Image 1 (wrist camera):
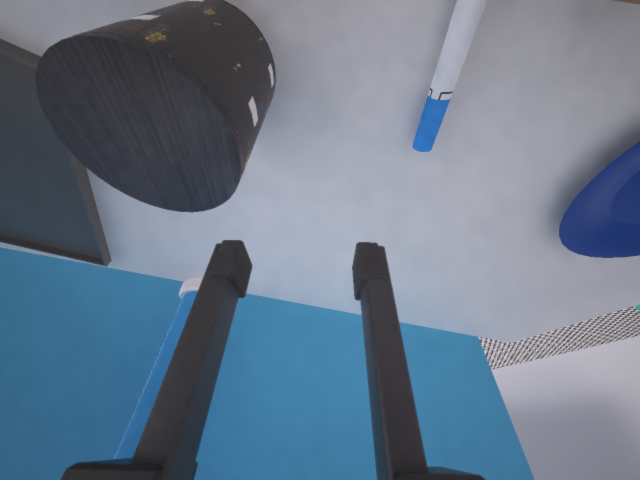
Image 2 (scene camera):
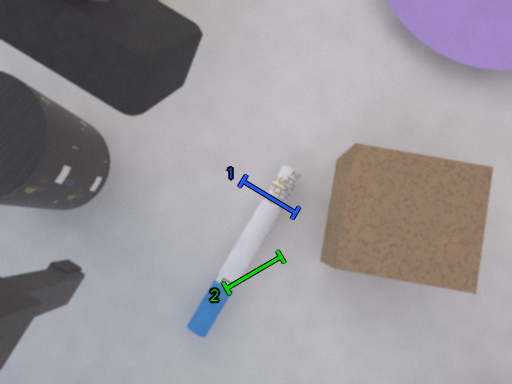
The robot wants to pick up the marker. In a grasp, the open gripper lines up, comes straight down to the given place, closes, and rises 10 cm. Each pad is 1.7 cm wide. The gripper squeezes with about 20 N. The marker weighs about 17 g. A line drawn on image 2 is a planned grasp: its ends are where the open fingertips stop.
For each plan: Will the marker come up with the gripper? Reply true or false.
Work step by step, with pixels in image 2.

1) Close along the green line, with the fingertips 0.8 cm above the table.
Open fingertips: (226, 288) and (280, 256)
Way in: a finger hits the marker at (223, 286).
Answer: false
